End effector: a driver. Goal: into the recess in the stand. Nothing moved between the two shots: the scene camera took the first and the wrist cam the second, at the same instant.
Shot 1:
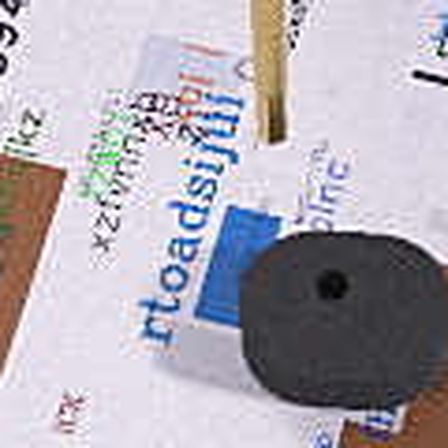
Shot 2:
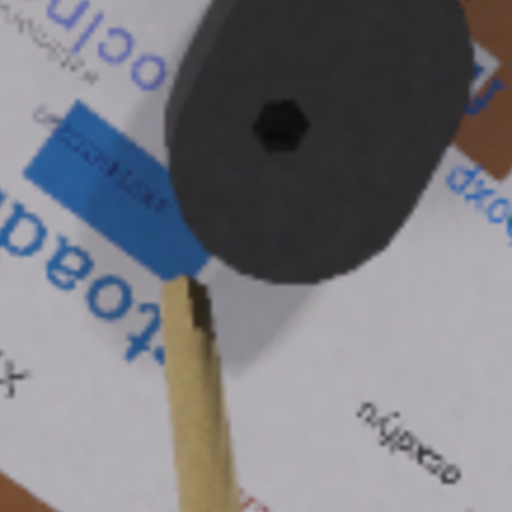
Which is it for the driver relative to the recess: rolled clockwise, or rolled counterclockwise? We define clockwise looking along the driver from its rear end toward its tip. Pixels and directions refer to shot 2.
Counterclockwise
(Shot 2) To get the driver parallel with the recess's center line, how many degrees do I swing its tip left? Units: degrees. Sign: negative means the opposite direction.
0.0
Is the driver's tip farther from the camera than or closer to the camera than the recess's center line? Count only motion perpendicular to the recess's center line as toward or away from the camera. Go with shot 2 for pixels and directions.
Farther
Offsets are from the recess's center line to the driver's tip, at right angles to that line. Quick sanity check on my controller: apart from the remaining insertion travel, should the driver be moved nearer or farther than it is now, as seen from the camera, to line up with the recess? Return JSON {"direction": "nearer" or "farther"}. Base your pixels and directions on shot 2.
{"direction": "nearer"}
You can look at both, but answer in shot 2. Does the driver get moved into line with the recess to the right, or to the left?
right
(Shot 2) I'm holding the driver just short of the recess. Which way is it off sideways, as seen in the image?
Left.
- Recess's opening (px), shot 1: (332, 285)
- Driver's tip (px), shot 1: (273, 132)
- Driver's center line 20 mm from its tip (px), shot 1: (268, 26)
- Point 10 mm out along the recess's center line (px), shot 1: (332, 244)
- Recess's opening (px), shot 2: (280, 126)
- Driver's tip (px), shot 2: (184, 298)
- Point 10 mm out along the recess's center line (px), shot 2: (291, 172)
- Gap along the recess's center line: 24 mm
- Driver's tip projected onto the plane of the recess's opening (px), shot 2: (169, 178)
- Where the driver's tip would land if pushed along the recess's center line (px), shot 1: (277, 238)
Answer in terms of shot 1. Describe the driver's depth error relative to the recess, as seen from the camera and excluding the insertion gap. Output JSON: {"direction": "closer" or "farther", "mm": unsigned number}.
{"direction": "farther", "mm": 6}
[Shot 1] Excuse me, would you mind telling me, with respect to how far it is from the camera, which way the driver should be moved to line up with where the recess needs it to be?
Nearer the camera
